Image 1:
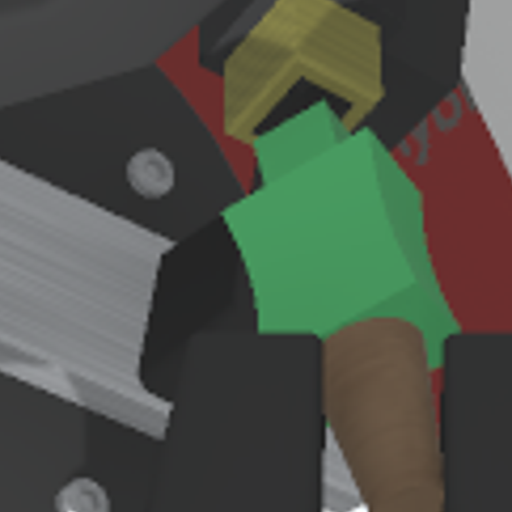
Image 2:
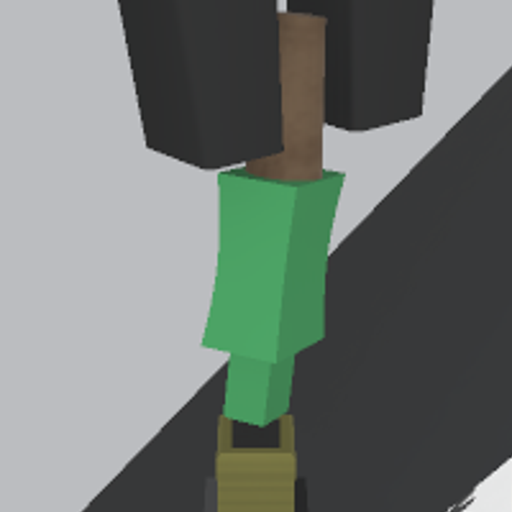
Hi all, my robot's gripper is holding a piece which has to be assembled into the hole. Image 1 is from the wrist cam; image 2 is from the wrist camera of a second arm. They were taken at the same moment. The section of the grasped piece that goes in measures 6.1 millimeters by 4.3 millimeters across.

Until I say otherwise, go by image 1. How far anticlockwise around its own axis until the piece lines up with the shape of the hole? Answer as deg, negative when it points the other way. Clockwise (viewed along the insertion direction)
25
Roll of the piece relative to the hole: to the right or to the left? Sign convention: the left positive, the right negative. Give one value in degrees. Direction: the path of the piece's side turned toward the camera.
-25
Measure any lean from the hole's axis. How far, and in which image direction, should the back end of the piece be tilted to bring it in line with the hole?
10° to the left
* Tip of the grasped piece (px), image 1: (303, 137)
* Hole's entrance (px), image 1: (302, 118)
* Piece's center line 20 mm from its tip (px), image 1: (356, 322)
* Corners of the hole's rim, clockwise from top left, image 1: (301, 77), (353, 104), (304, 158), (252, 131)
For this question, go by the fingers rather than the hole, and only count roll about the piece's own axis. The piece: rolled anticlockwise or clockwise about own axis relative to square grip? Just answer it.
Anticlockwise
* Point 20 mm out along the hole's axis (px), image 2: (256, 240)
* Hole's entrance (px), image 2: (256, 433)
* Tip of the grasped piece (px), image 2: (256, 414)
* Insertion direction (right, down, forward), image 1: [-0.03, -0.74, 0.67]
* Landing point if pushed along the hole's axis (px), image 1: (302, 118)
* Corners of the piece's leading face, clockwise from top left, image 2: (223, 417), (248, 402), (287, 412), (263, 427)
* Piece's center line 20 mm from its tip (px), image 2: (279, 212)
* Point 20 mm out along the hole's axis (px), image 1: (306, 314)
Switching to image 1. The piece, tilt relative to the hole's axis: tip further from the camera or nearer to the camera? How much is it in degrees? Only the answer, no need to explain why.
3 degrees further
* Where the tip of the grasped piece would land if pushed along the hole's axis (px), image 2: (256, 433)
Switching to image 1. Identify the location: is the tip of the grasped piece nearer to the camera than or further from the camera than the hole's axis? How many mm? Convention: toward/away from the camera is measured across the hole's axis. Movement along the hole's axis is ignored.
0 mm
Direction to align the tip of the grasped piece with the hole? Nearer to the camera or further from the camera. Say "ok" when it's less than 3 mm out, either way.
ok
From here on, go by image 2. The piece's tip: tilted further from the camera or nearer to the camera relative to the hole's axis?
Nearer
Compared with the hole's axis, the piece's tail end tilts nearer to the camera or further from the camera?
Further
